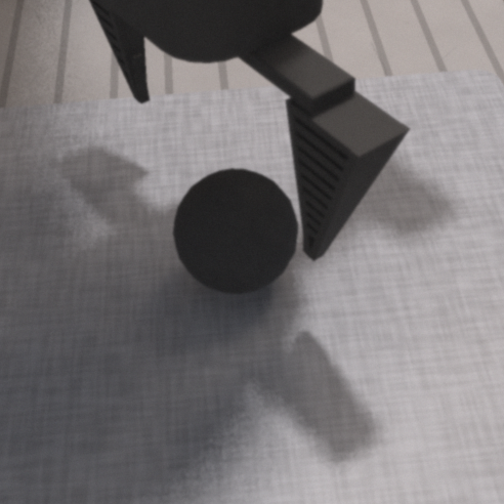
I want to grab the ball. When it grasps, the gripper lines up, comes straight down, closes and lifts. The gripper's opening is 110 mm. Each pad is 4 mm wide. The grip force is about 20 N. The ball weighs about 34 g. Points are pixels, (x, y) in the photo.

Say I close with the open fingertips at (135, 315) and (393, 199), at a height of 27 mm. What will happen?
A finger catches its edge, and pushes it aside.
